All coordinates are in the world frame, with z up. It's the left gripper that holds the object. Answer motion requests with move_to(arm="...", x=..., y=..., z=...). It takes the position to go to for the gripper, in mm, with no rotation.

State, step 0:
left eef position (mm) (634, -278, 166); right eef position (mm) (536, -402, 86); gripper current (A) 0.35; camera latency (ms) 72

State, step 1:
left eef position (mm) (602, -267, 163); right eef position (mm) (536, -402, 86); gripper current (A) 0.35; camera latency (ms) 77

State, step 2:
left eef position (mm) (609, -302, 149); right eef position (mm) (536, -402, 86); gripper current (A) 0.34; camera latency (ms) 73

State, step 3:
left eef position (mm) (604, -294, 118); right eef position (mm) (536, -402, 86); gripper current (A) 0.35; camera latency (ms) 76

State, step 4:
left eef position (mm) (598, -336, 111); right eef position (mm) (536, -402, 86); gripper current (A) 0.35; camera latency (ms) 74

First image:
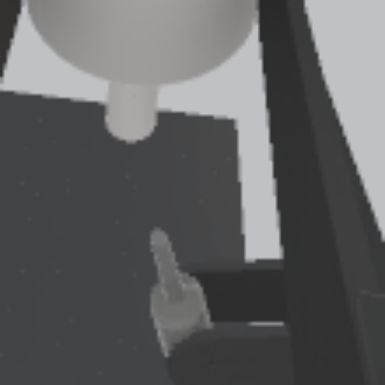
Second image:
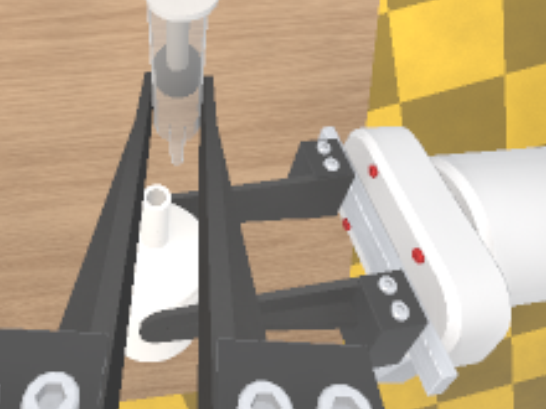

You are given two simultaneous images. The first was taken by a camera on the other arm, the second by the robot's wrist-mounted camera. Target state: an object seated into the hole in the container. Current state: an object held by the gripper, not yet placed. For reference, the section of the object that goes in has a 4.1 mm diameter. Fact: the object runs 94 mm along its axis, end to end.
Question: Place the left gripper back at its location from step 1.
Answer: move_to(arm="left", x=602, y=-267, z=163)
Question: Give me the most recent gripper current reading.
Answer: 0.35 A
